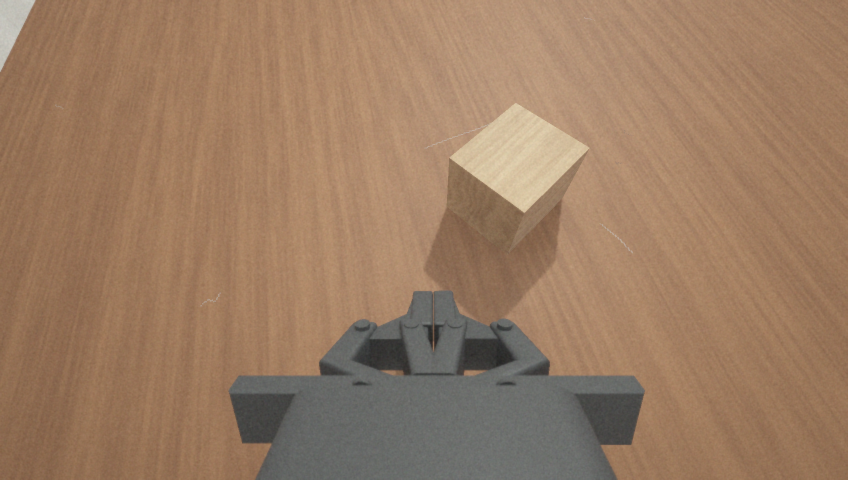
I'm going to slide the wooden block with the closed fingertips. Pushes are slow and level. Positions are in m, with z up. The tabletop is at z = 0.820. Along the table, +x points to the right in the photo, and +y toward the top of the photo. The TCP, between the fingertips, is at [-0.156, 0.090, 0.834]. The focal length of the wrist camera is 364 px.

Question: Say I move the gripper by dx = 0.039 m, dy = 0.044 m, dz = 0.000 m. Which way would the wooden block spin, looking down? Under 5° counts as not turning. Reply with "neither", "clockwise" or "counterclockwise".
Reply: counterclockwise

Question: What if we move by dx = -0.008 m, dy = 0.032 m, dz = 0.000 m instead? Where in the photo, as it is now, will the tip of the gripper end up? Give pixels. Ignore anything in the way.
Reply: [412, 233]
